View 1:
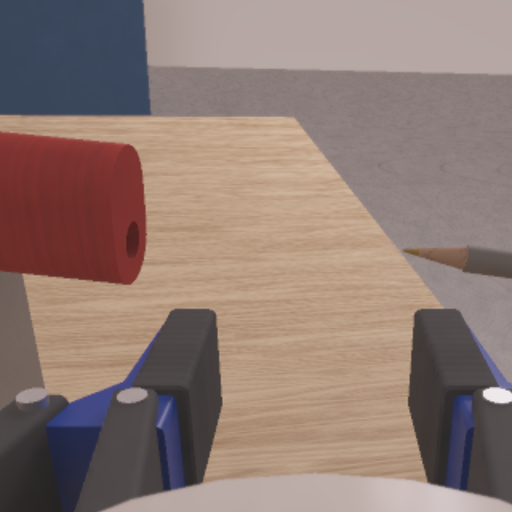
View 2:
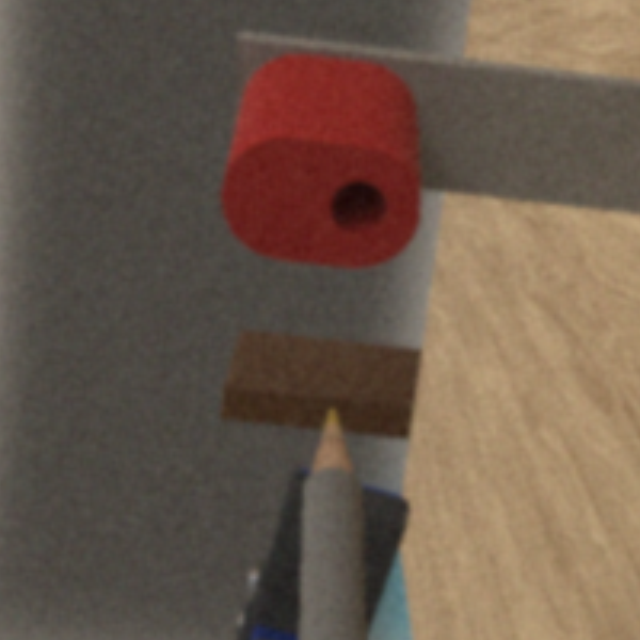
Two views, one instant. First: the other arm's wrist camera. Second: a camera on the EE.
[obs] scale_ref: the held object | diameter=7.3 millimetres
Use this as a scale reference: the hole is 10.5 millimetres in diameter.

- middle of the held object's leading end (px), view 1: (402, 250)
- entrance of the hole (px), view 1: (132, 240)
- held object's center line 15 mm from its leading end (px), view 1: (458, 257)
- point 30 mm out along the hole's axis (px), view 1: (242, 252)
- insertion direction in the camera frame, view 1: [-0.99, -0.11, 0.04]
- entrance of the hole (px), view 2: (359, 207)
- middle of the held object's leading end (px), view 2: (332, 411)
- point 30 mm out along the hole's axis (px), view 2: (355, 290)
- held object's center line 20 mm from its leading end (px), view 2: (332, 505)
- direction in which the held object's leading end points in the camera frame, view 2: [0.00, -0.65, 0.76]
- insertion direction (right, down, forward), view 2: [0.04, -0.65, 0.76]
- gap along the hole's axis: 72.5 mm
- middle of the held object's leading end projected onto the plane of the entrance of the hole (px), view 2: (346, 178)
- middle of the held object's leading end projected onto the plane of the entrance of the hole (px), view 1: (138, 222)
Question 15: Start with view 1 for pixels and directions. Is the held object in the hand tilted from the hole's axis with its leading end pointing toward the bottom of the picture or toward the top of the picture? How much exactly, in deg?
2 degrees up
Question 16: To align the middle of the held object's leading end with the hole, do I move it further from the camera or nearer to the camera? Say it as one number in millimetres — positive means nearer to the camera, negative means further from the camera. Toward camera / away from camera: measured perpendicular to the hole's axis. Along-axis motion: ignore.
3.7
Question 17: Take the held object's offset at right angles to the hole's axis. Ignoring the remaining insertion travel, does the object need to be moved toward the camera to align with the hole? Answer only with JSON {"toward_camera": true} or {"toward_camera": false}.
{"toward_camera": true}
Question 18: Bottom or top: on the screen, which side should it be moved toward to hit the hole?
bottom
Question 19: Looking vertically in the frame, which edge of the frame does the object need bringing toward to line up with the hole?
The bottom edge
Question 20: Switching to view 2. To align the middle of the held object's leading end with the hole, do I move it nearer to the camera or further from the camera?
further
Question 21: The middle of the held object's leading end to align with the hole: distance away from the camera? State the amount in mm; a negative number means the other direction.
5.7
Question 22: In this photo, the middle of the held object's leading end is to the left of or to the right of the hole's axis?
left
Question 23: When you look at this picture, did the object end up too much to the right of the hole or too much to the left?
left
